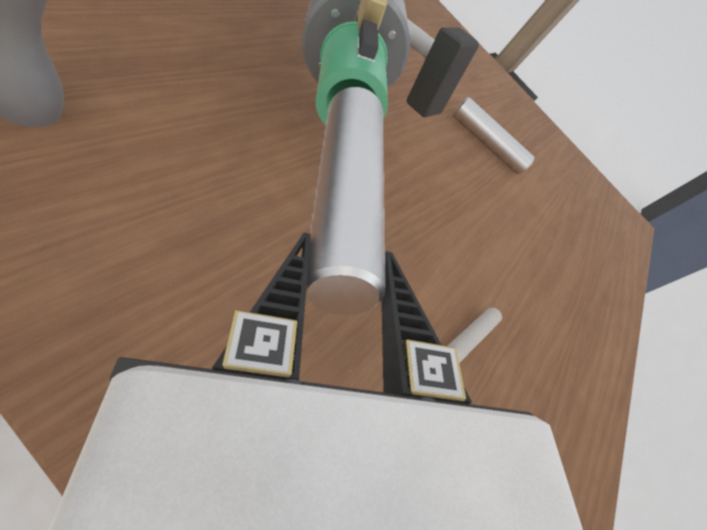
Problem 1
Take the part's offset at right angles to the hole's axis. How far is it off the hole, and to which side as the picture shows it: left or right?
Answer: 2.2 mm to the right
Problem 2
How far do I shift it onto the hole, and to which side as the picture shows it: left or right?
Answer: 2.2 mm to the left
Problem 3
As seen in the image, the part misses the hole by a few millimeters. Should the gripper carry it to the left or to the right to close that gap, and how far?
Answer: To the left, 2.2 mm
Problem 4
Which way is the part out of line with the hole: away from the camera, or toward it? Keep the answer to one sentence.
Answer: It is out of line toward the camera.
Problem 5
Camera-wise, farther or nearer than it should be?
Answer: Nearer
